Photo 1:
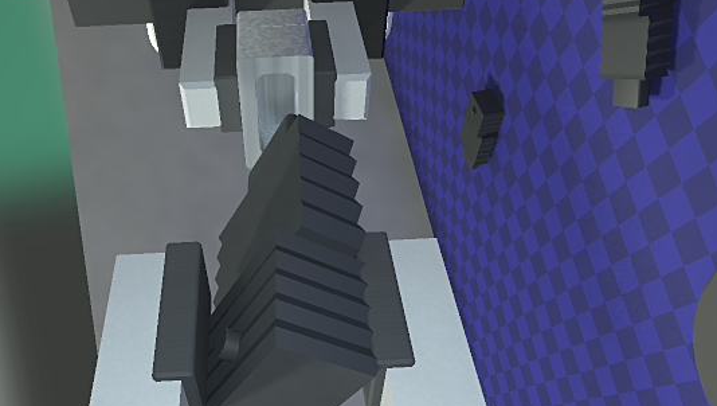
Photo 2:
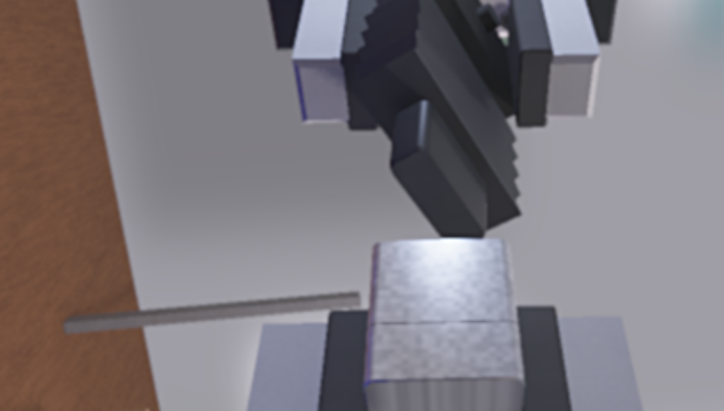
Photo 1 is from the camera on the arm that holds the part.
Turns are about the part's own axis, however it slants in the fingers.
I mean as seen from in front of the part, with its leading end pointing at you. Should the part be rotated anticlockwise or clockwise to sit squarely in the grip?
Clockwise
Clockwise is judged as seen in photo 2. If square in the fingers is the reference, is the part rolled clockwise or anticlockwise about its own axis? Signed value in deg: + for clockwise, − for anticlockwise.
-31
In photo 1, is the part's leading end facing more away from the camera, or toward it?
Away
